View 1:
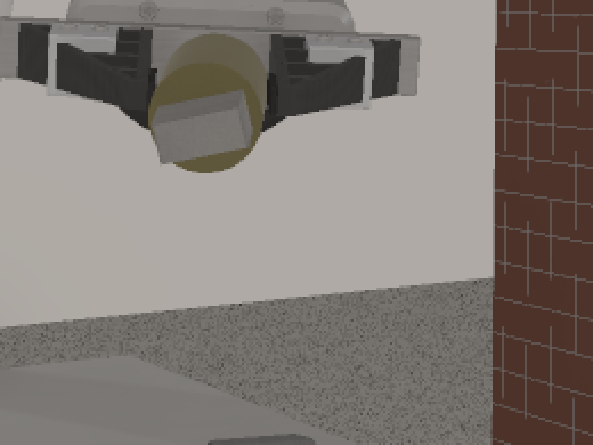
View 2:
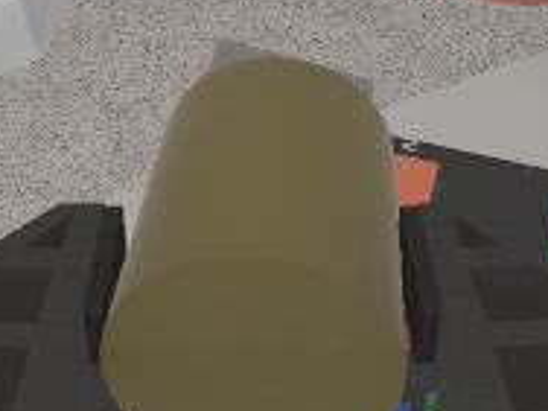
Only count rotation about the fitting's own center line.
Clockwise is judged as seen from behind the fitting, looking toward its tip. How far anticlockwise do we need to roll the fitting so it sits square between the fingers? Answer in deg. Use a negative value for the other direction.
15

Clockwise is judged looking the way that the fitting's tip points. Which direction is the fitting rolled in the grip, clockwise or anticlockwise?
clockwise

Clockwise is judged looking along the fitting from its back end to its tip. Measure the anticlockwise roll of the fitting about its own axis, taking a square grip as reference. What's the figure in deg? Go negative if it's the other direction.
-15
